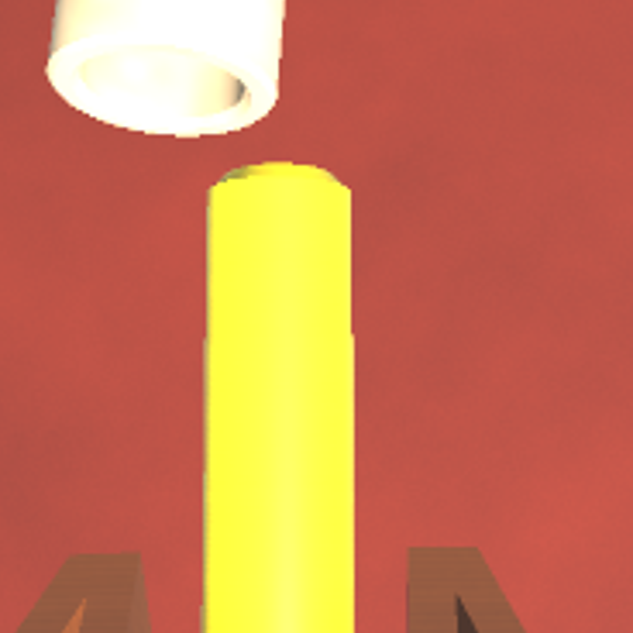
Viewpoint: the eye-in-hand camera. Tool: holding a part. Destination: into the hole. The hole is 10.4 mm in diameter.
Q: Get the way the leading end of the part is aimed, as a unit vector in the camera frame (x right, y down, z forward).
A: [-0.01, -0.98, 0.19]
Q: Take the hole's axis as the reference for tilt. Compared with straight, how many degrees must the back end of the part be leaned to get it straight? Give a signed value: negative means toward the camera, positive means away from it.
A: -7°
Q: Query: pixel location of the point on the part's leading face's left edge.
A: [225, 176]
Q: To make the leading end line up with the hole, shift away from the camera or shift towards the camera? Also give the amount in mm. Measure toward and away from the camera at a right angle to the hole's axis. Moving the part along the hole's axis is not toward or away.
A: Away, 2.1 mm
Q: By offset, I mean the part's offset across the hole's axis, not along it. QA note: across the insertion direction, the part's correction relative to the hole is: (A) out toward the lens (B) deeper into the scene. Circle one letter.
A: B
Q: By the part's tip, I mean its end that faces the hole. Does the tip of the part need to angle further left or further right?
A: Further right
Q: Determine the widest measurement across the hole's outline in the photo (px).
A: 164 px
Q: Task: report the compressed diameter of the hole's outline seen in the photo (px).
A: 67 px
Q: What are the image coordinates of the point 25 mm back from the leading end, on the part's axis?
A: [277, 589]
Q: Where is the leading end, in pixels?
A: [279, 177]
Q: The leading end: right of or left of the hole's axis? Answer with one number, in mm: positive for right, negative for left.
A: 7.8
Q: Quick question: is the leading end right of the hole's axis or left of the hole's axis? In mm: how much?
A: Right, 7.8 mm
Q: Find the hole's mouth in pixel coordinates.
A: [162, 91]
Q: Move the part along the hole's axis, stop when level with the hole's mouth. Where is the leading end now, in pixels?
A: [286, 91]
